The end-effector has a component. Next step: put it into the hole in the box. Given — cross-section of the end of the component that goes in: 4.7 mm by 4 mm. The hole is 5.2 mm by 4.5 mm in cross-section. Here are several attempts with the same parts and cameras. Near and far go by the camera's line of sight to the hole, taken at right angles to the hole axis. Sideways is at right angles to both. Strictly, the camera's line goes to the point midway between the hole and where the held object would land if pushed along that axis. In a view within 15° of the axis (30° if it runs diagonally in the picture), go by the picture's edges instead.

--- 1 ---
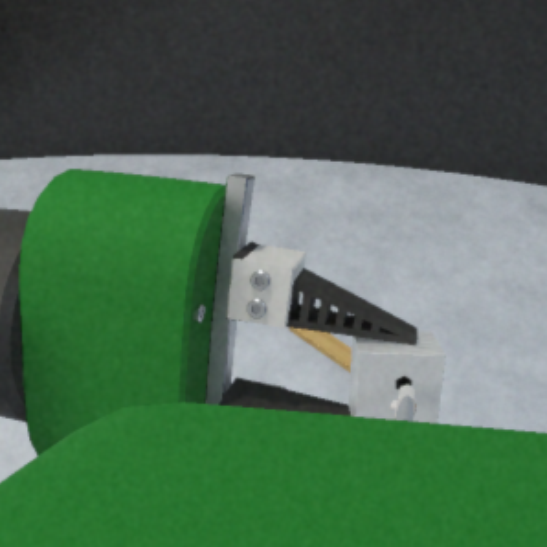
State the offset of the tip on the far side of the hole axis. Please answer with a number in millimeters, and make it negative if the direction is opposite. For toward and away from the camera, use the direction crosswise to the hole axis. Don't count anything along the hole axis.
0.0
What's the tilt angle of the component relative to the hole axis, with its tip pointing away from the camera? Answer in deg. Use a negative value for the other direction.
13
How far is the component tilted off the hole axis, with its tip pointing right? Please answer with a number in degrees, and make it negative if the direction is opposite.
7
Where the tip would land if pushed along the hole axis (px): [403, 384]

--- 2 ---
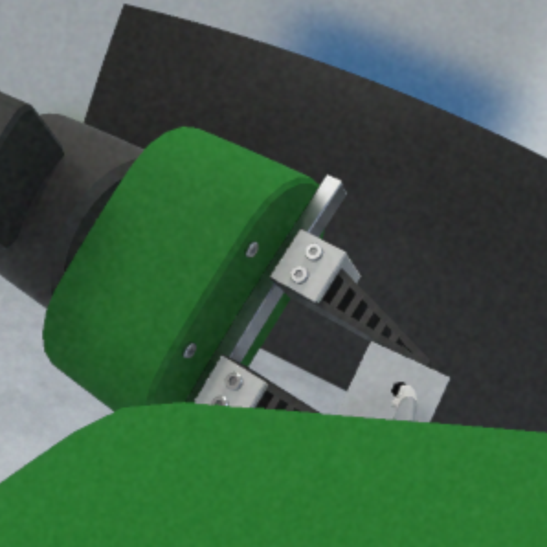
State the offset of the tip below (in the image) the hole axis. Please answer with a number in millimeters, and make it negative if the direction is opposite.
0.5
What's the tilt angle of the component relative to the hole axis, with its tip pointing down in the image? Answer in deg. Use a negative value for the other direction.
-19
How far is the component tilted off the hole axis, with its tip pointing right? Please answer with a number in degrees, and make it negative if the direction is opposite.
3
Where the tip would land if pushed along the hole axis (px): [406, 392]
